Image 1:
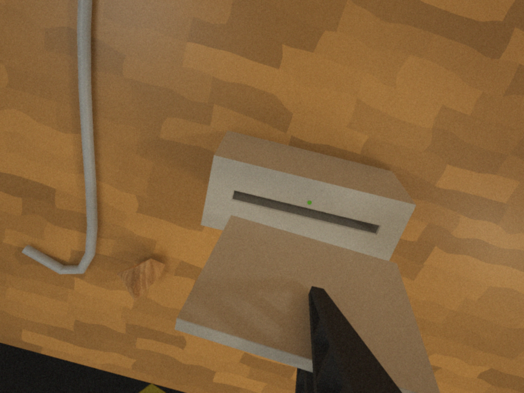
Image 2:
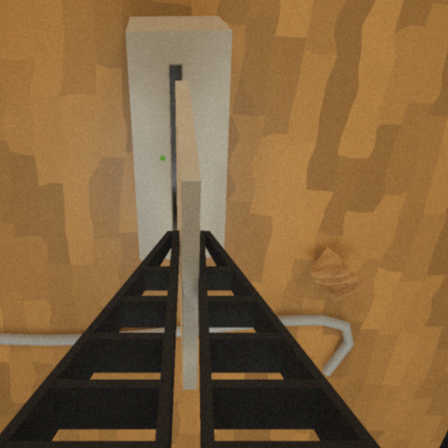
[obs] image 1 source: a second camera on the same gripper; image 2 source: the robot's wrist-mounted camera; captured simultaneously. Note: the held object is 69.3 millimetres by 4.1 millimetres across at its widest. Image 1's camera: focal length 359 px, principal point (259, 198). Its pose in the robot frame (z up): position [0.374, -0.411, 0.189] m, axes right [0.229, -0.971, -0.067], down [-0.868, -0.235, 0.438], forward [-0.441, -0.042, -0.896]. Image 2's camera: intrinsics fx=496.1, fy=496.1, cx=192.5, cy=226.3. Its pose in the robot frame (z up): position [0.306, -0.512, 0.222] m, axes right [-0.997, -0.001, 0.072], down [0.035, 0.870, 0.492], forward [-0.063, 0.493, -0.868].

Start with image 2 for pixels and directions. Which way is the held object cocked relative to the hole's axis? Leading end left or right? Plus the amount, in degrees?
right, 2 degrees

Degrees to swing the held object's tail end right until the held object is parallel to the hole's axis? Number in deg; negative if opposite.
2

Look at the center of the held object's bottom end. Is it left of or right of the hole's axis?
right

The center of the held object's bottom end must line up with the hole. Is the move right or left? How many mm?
left, 1.0 mm

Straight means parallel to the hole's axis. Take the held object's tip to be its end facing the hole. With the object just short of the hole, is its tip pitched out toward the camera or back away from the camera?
Out toward the camera

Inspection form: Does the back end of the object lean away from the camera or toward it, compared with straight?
The back end leans 6° away from the camera.

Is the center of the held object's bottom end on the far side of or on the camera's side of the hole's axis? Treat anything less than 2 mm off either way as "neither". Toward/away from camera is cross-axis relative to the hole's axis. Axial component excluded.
neither

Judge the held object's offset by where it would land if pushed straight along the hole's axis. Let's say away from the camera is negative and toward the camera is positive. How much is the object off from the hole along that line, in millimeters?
+1.4 mm
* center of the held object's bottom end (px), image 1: (311, 242)
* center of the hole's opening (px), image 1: (305, 212)
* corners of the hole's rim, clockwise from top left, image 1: (233, 190), (379, 226), (375, 234), (231, 199)
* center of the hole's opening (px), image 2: (177, 157)
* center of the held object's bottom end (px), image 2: (182, 178)
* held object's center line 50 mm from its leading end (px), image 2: (188, 272)
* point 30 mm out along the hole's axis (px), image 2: (181, 190)
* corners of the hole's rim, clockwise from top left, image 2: (169, 65), (181, 65), (183, 234), (173, 235)
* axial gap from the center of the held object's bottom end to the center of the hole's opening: 23.5 mm
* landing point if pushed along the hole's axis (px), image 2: (179, 154)
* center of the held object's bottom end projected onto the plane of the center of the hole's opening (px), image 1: (308, 215)
